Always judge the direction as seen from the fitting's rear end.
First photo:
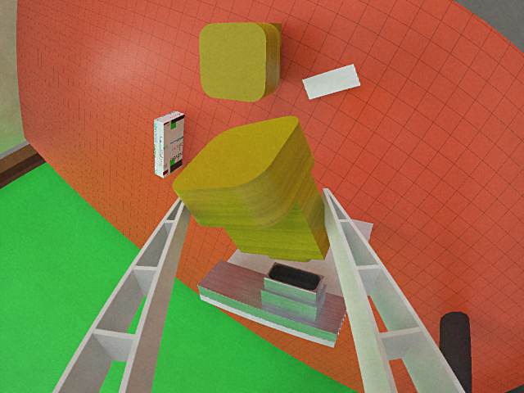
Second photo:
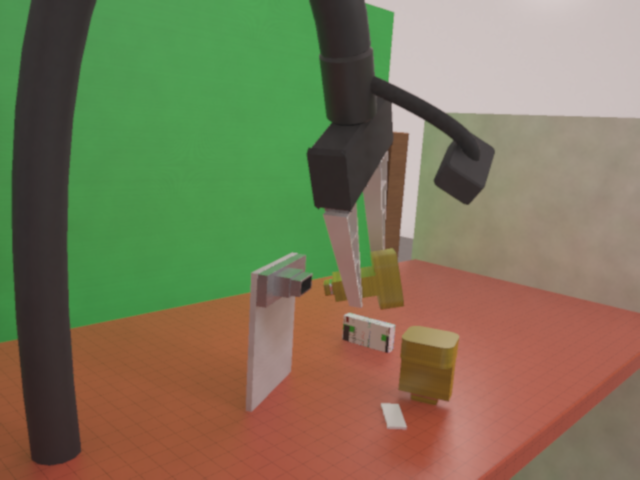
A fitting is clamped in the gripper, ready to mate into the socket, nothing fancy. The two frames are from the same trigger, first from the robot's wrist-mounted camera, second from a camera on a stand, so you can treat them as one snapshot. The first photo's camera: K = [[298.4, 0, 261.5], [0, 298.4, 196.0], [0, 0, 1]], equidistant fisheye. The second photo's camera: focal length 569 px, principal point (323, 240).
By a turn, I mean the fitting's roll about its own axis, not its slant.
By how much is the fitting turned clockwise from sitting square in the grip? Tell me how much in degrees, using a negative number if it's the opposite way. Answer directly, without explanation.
29
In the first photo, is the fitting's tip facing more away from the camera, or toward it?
Away
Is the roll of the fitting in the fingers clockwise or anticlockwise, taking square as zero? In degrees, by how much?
29° clockwise
